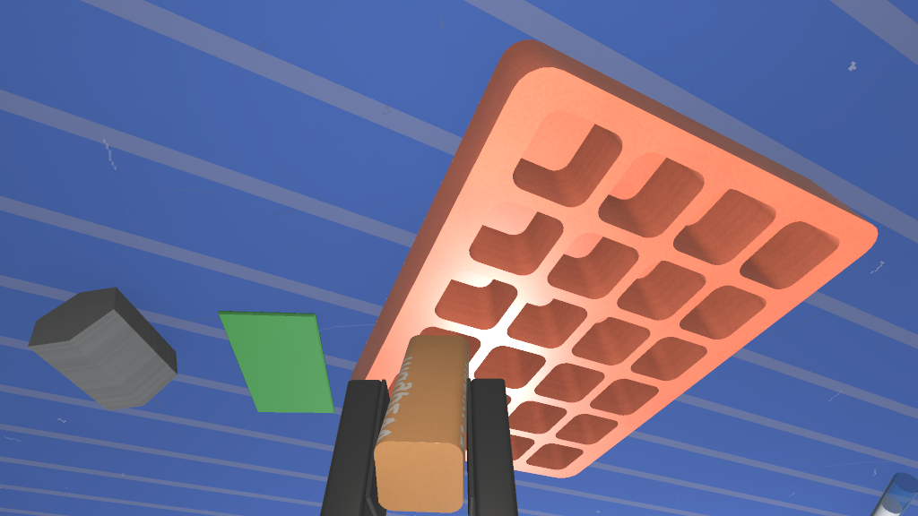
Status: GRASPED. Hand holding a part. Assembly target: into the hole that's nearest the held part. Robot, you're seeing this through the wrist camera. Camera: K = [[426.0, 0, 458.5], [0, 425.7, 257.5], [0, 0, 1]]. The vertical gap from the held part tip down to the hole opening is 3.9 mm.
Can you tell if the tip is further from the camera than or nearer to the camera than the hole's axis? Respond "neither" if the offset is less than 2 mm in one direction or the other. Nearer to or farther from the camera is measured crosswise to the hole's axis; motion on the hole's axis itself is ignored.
neither
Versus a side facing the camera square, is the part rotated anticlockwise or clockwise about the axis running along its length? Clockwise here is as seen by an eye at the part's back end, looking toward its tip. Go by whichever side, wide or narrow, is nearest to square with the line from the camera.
anticlockwise
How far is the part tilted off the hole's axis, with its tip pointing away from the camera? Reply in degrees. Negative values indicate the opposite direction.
20.9
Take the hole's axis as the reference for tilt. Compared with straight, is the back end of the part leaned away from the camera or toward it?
Toward the camera
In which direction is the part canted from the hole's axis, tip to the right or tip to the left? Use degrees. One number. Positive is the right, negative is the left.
5.0
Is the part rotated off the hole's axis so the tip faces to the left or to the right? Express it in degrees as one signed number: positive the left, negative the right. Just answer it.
-5.0
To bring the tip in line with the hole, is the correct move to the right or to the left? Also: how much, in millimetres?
right, 1 mm
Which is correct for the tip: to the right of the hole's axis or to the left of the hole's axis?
left
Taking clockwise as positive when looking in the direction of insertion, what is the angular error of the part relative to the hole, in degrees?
-24.5°
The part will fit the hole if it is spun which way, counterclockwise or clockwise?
clockwise
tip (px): [439, 361]
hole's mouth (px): [443, 351]
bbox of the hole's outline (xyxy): [403, 323, 485, 376]
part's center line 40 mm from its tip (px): [422, 460]
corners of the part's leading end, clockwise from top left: [408, 334], [468, 335], [468, 388], [410, 386]
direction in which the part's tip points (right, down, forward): [0.05, -0.31, 0.95]
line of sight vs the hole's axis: 51.3 degrees
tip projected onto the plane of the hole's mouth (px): [439, 351]
